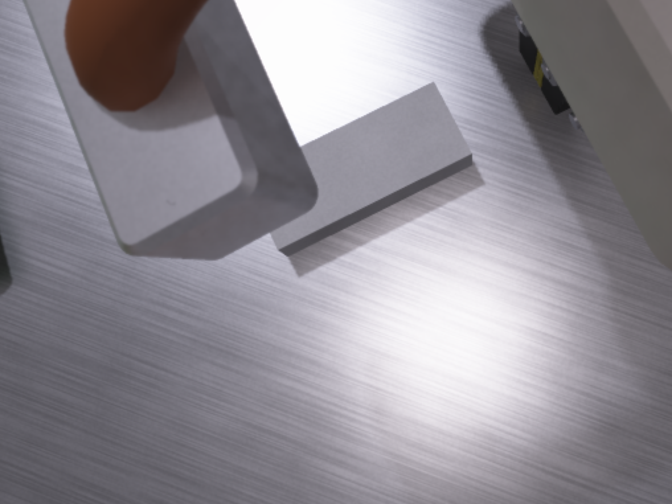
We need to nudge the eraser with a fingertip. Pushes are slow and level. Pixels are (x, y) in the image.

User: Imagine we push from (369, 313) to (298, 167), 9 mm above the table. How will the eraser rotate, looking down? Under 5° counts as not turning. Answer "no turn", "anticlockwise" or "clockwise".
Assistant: clockwise
